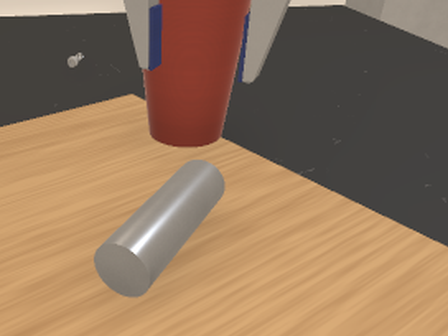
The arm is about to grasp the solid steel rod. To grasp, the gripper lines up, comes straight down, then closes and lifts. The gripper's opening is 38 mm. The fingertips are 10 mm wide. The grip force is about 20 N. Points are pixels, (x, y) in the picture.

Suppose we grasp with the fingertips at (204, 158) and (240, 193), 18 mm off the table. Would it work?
No
